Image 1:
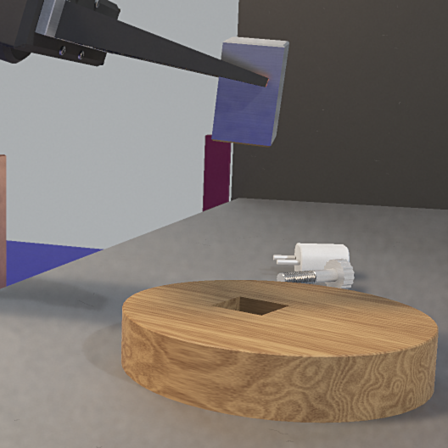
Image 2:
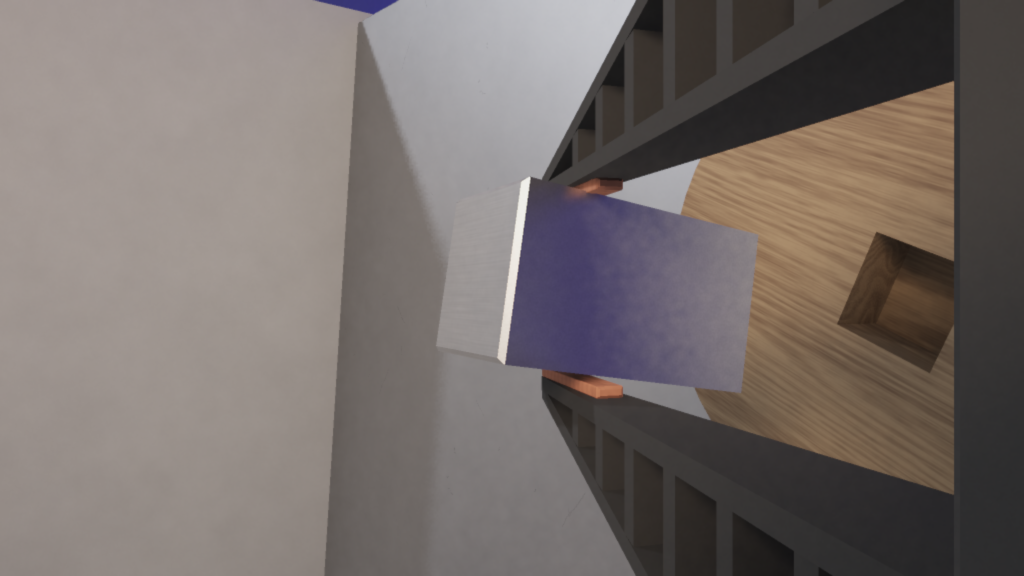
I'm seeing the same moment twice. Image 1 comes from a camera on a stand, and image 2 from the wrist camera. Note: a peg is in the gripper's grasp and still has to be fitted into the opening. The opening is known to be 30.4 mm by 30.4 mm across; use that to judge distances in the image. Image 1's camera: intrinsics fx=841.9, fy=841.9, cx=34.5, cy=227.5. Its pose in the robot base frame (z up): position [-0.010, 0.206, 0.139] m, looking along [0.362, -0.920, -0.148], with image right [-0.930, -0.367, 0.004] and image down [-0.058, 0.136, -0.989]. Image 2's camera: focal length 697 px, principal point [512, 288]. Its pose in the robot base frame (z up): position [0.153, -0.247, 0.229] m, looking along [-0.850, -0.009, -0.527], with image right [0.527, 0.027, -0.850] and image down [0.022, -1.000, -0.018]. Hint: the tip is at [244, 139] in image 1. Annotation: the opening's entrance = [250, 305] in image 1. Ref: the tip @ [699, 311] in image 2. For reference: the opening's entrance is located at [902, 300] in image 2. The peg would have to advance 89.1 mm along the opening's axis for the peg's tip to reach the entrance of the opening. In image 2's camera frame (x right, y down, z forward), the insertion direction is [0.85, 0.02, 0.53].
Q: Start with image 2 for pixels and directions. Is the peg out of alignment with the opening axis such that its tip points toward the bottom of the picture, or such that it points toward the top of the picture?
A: Down

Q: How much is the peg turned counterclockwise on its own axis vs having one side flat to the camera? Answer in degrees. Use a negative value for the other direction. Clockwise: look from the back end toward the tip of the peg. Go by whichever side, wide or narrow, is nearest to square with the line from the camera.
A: 6

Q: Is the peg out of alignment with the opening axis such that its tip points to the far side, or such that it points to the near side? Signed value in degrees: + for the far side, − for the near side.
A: -6

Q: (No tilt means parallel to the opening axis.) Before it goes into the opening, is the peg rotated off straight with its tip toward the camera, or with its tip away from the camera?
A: It's rotated with its tip toward the camera.

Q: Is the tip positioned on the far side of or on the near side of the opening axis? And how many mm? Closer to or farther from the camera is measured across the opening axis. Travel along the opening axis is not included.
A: Near side, 7.1 mm

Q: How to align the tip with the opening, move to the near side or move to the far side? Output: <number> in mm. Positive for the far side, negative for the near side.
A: 7.1

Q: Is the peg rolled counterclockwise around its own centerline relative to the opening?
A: Yes

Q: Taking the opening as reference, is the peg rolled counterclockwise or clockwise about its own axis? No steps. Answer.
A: Counterclockwise
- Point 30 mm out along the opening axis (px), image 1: [252, 250]
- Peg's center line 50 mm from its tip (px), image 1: [256, 43]
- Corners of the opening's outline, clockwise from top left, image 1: [210, 305], [240, 296], [289, 305], [261, 315]
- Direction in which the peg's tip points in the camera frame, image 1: [-0.05, 0.95, 0.31]
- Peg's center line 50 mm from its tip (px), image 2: [481, 272]
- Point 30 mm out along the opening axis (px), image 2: [838, 298]
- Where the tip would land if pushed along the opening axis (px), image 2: [928, 311]
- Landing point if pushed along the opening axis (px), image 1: [237, 303]

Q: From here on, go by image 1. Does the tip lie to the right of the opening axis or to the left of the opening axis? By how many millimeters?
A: Left, 6.8 mm

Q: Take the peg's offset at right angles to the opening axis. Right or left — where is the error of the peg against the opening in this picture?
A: Left
